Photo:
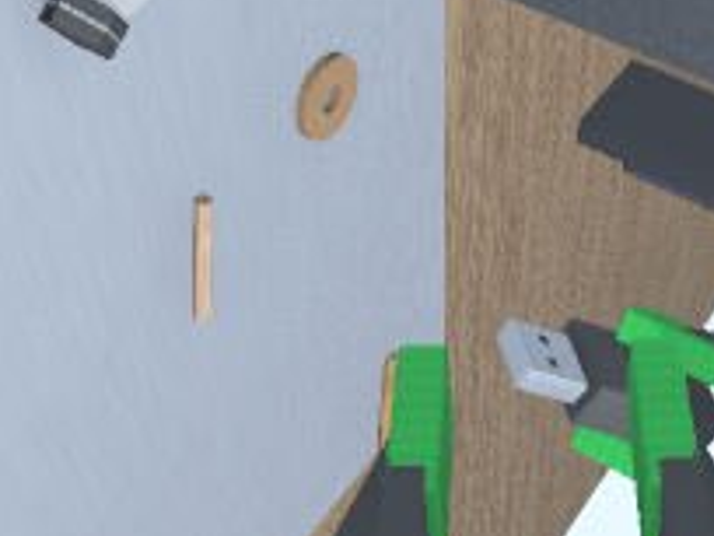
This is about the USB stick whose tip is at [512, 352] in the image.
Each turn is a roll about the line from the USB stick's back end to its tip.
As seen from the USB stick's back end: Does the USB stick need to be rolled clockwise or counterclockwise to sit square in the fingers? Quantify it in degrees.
Clockwise, 24°

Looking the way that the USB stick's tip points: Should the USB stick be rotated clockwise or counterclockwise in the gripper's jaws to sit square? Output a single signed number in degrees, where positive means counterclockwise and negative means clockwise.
-24

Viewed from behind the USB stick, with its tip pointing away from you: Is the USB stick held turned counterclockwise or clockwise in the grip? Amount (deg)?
Counterclockwise, 24°
